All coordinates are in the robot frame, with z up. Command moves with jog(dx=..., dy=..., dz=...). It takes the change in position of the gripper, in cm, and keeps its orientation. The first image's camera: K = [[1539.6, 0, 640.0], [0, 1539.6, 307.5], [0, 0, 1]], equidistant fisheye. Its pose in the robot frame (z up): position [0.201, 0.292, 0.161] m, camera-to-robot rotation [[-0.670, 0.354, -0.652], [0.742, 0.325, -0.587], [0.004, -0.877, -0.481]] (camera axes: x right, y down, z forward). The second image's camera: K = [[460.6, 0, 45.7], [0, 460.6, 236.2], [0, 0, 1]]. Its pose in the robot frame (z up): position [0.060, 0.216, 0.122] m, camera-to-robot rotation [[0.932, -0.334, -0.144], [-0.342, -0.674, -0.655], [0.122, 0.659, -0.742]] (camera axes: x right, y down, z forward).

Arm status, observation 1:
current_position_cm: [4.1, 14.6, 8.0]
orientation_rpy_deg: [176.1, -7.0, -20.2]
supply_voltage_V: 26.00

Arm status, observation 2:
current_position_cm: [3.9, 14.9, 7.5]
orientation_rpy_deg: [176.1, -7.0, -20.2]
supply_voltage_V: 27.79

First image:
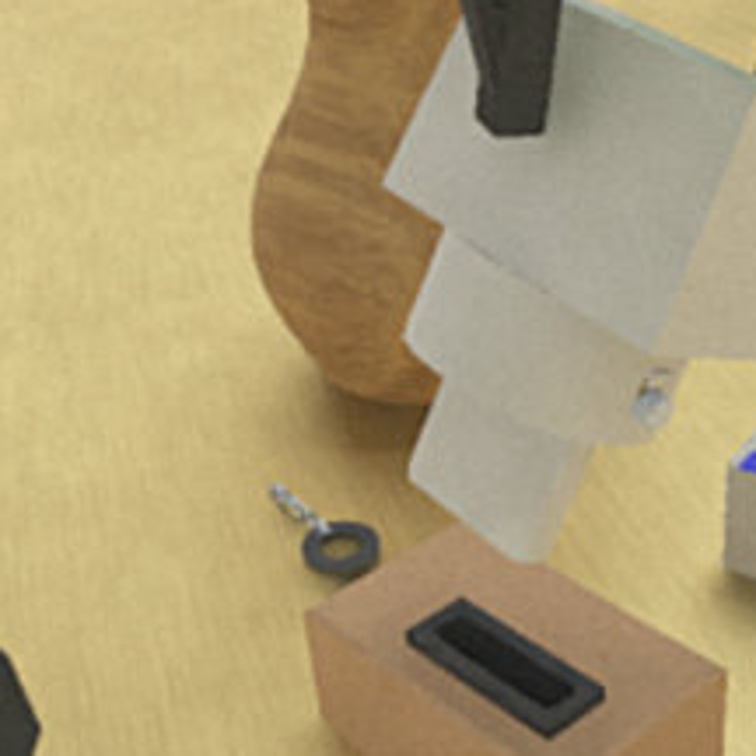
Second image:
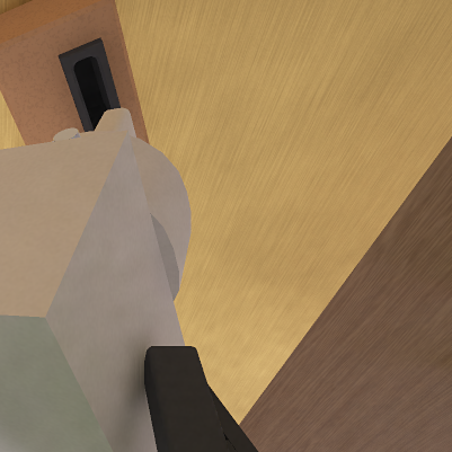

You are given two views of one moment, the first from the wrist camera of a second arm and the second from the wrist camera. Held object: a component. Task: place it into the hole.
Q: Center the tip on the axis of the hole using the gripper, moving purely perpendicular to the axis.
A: jog(dx=-0.2, dy=0.2, dz=0.0)
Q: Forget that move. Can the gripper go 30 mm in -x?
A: jog(dx=-3.0, dy=0.0, dz=0.0)
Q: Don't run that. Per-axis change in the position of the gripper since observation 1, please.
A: [-0.2, 0.3, -0.5]
